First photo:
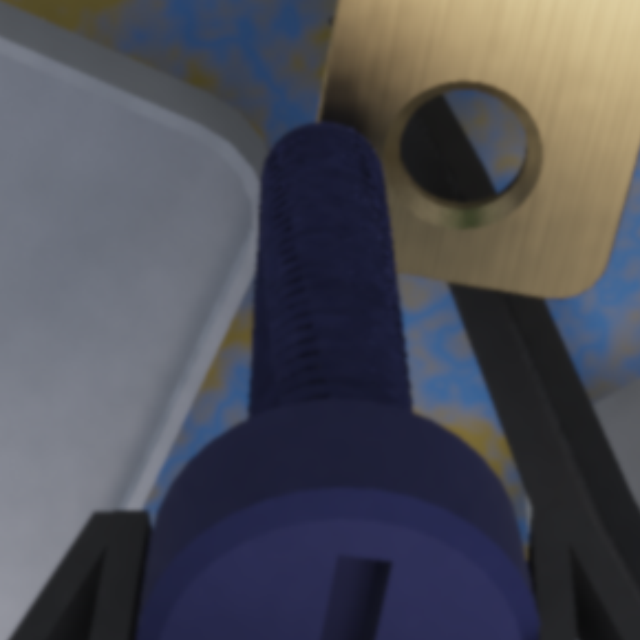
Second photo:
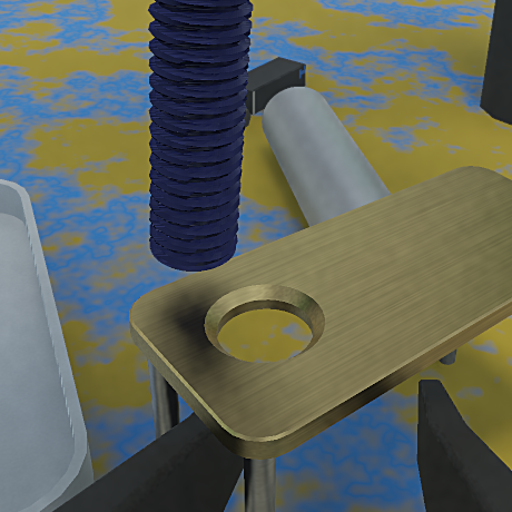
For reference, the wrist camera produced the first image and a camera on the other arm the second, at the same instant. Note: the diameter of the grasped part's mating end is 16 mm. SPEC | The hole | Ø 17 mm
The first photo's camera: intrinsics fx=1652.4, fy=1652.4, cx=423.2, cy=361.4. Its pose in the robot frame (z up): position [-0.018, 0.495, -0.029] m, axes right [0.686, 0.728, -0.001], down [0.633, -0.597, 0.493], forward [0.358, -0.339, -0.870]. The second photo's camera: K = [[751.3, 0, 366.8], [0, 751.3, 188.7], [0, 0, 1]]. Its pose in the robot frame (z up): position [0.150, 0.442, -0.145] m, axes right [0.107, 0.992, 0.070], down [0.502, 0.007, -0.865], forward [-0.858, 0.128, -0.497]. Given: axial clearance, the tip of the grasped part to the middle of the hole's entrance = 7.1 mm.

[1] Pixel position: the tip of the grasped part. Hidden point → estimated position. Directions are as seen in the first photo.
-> (322, 177)
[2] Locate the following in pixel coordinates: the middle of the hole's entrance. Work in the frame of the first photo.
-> (463, 156)
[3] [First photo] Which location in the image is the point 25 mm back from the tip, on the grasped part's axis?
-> (325, 257)
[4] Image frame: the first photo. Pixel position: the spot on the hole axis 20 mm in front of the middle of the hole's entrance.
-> (466, 220)
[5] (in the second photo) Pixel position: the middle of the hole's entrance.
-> (265, 320)
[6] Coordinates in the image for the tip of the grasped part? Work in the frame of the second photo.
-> (193, 247)
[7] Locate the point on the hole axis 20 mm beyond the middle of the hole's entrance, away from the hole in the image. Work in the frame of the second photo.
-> (265, 225)
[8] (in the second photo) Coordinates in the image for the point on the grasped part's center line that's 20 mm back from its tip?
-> (196, 151)
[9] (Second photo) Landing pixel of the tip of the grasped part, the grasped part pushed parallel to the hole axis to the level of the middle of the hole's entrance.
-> (195, 278)
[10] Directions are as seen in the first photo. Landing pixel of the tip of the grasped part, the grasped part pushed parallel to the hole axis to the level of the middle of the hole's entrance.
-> (325, 156)
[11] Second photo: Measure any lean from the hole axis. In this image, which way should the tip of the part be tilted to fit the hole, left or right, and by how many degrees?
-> Right, 4 degrees
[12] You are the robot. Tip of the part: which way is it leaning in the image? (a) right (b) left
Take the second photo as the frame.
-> b
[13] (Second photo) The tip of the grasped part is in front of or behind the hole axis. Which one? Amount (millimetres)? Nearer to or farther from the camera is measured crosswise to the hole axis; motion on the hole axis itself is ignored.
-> 13.3 mm behind
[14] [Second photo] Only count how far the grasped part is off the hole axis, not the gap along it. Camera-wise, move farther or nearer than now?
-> Nearer
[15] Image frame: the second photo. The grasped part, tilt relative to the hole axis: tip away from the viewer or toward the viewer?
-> away
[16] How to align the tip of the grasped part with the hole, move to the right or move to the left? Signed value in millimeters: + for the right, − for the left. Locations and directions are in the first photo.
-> 18.1
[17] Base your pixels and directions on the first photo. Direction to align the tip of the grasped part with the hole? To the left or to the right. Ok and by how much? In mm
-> 18.1 mm right
